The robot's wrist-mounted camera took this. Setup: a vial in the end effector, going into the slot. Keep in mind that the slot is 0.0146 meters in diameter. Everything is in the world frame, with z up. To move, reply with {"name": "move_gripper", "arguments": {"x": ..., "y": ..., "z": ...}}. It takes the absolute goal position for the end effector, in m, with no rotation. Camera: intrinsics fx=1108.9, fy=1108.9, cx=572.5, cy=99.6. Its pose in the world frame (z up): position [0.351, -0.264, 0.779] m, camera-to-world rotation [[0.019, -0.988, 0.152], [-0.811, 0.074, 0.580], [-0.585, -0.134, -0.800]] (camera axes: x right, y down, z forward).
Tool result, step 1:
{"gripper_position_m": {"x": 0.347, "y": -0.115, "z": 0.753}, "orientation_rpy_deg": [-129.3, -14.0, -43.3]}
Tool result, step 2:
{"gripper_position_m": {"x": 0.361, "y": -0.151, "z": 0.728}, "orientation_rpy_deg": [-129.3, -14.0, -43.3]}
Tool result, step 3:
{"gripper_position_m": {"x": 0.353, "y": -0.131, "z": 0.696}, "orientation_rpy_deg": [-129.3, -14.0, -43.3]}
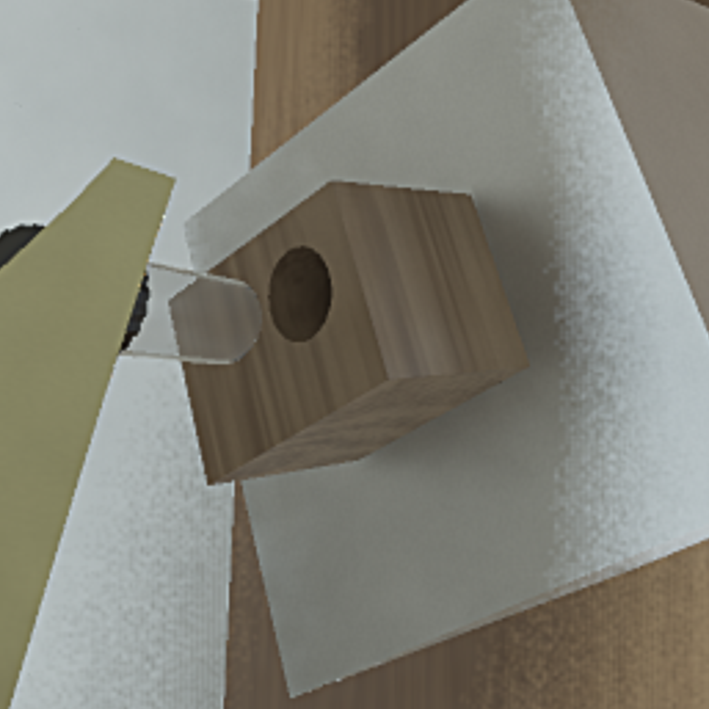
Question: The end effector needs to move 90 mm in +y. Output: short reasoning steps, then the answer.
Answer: Now at {"x": 0.353, "y": -0.131, "z": 0.696}
Move by {"x": 0.000, "y": 0.090, "z": 0.000}
x: 0.353 + 0.000 = 0.353
y: -0.131 + 0.090 = -0.041
z: 0.696 + 0.000 = 0.696
Answer: {"name": "move_gripper", "arguments": {"x": 0.353, "y": -0.041, "z": 0.696}}
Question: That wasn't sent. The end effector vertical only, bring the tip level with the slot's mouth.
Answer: {"name": "move_gripper", "arguments": {"x": 0.353, "y": -0.131, "z": 0.684}}
